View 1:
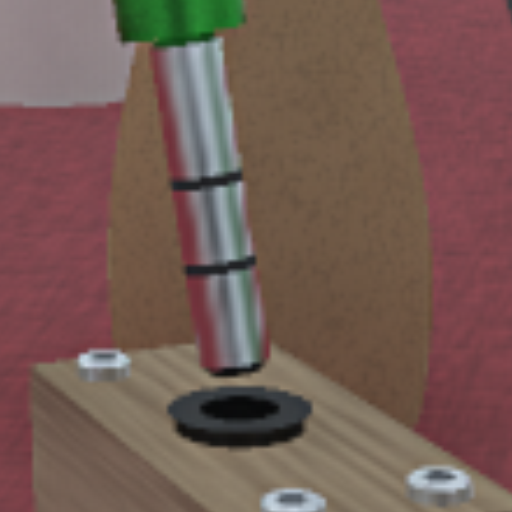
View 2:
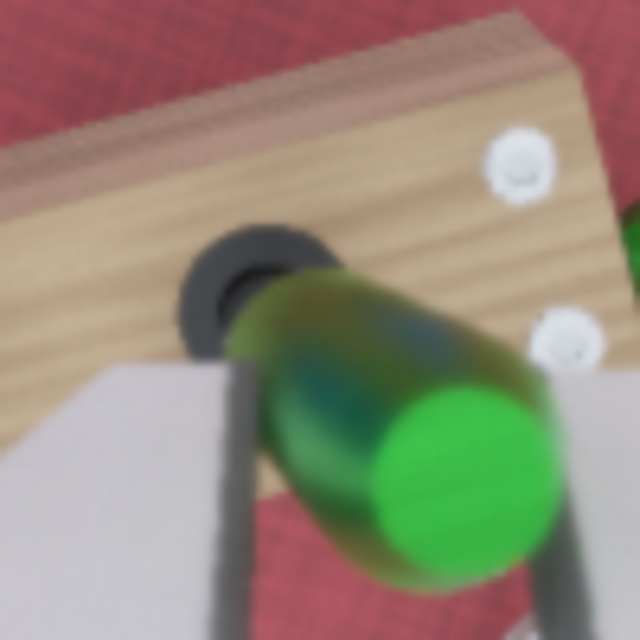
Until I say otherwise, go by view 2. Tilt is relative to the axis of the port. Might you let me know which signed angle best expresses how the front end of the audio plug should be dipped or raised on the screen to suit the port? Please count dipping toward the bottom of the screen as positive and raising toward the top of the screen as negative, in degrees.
-6°

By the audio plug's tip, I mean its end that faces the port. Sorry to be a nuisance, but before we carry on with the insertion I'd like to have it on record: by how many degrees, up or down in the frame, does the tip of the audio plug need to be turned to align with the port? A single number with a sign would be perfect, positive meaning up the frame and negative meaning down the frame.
+6°

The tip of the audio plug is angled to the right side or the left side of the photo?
It is angled to the left side.

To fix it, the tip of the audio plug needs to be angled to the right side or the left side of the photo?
It needs to be angled to the right side.
